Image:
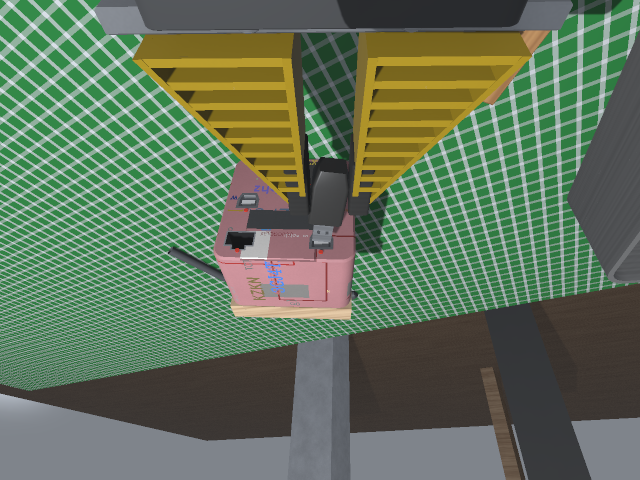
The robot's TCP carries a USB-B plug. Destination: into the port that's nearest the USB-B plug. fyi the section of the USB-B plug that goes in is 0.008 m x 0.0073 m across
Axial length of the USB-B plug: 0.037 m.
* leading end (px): (321, 235)
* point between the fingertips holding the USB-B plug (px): (328, 199)
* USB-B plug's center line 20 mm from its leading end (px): (327, 200)
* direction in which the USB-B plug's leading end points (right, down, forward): [-0.12, 0.69, 0.72]
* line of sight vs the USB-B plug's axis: 44.9°
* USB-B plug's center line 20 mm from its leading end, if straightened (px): (320, 204)
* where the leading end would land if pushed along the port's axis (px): (321, 240)

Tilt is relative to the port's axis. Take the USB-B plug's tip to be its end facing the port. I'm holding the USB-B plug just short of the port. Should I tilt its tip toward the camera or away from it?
Away from the camera.

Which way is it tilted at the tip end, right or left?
left

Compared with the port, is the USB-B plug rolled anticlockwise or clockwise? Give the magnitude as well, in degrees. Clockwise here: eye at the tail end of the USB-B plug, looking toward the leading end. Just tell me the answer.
anticlockwise, 1.1°
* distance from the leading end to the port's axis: 0.0 mm
